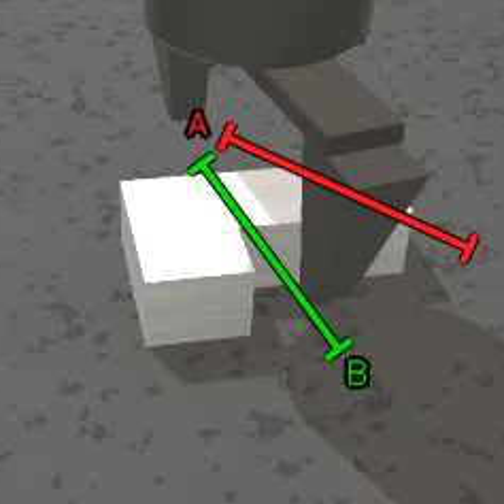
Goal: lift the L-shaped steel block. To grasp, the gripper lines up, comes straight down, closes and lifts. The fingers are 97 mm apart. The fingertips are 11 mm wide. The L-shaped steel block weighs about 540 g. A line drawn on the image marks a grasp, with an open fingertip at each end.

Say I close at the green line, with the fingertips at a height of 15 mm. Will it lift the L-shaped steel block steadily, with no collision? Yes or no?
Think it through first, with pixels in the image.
Open fingertips: (201, 163) and (338, 349)
Way in: clear.
The fingers overlap it by 8 mm from their tips.
Width at the pads: 34 mm
Once gripped, the pads press on it head-on.
Weight: about 540 g
Center of mass: (248, 238), 6 mm horizontally from the middle of where it's gripped
The pads can hold that.
Answer: Yes
